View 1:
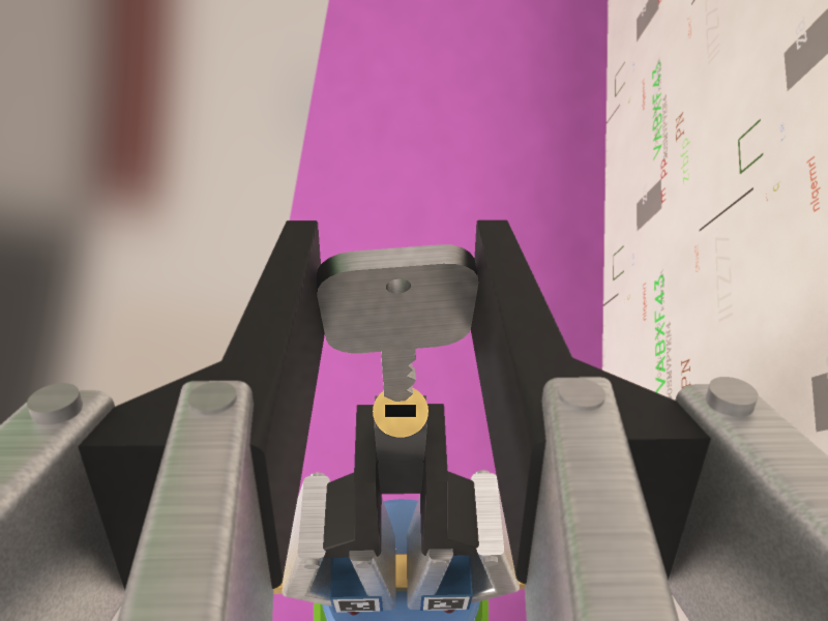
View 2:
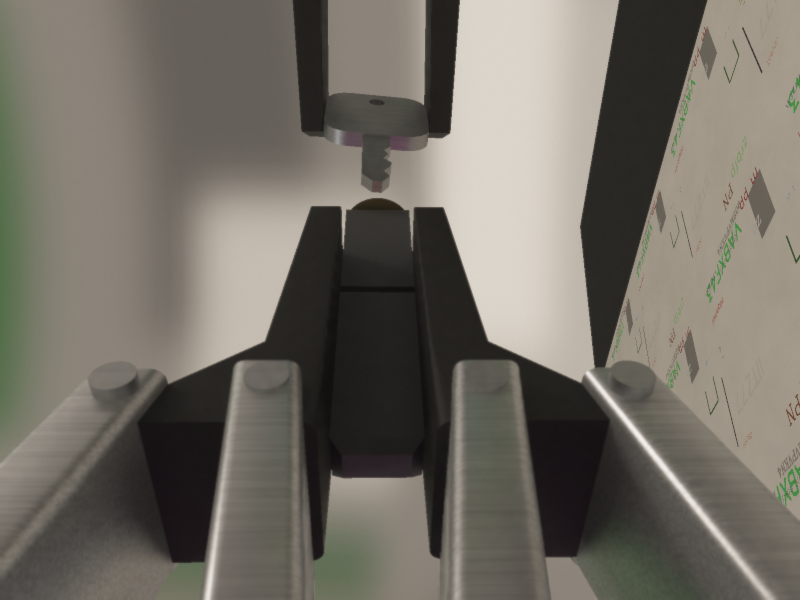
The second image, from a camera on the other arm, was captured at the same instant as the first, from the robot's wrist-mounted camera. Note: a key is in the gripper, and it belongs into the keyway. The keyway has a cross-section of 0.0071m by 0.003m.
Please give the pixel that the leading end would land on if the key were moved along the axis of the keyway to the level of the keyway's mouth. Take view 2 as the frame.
(376, 219)
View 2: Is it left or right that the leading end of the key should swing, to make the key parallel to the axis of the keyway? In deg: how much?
0°
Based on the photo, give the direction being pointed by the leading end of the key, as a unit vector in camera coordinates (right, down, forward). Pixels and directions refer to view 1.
[-0.02, 0.54, 0.84]
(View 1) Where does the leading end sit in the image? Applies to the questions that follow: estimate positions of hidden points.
(399, 395)
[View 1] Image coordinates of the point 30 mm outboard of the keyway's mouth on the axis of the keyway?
(400, 351)
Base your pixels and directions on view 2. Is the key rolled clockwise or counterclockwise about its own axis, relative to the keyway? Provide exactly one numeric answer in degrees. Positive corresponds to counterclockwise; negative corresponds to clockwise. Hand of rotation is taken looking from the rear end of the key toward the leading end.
5
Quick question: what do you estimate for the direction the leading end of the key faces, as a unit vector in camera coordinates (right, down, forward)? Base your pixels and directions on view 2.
[0.04, 0.60, -0.80]
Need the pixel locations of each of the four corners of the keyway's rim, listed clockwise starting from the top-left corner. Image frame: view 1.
(385, 404), (416, 404), (416, 416), (385, 417)
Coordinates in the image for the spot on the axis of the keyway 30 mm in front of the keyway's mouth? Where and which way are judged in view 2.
(377, 155)
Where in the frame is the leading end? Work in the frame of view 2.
(377, 186)
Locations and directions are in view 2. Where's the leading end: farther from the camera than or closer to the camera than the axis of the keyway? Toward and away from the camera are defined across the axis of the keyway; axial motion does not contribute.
closer
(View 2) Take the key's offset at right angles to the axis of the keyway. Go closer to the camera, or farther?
Farther.
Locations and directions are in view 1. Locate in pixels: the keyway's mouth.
(400, 410)
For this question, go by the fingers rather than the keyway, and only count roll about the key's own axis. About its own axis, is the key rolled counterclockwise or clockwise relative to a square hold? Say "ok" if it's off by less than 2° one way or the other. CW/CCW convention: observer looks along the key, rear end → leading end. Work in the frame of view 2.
counterclockwise
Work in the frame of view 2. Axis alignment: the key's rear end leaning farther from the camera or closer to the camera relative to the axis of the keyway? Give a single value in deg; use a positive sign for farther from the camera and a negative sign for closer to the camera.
2
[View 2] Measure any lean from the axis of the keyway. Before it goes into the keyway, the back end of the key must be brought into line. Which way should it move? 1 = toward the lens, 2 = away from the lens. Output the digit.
1
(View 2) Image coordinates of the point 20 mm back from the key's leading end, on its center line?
(376, 146)
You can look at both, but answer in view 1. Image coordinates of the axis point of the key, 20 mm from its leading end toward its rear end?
(398, 349)
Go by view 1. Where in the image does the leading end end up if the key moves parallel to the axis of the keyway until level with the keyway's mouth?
(400, 417)
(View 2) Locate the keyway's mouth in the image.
(377, 226)
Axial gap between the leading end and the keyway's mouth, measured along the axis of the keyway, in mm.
12.5 mm
